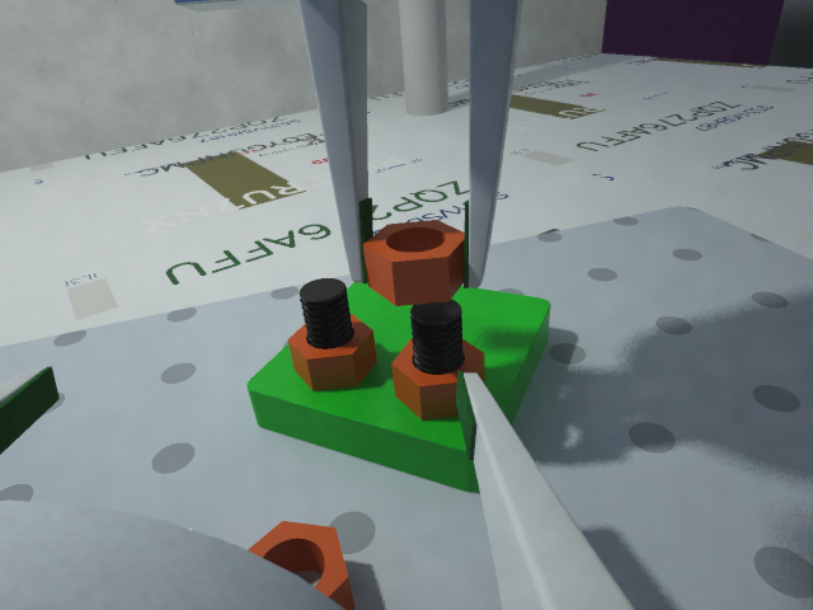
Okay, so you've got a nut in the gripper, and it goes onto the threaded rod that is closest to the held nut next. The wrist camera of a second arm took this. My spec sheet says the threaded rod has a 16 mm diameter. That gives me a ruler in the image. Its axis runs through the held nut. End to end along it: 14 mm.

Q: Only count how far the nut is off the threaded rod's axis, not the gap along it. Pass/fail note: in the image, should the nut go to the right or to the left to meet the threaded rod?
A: To the right
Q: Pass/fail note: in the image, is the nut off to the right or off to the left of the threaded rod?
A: Off to the left
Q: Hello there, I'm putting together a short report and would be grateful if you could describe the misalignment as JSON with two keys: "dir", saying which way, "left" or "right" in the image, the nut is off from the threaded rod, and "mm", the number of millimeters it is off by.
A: {"dir": "left", "mm": 5}
